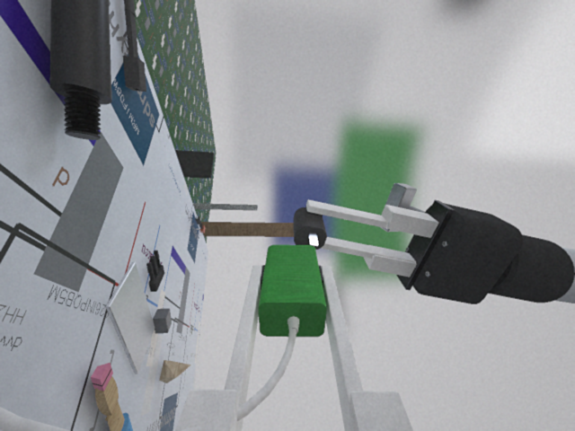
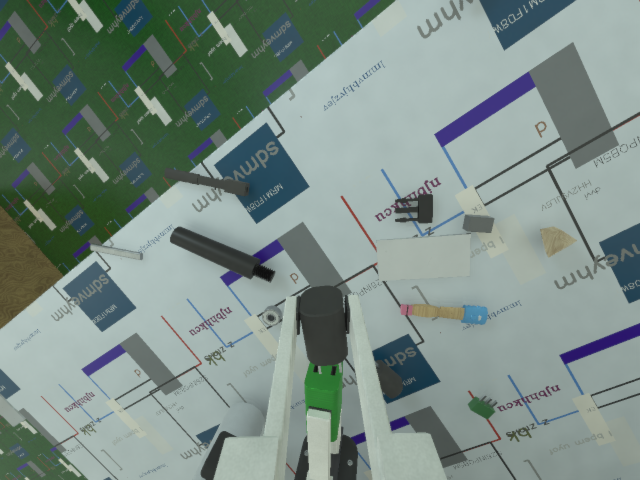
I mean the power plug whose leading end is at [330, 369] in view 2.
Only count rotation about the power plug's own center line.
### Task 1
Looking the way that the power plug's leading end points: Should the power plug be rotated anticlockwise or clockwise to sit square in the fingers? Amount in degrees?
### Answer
2° anticlockwise
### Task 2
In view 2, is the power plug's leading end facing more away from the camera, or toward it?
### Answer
Away
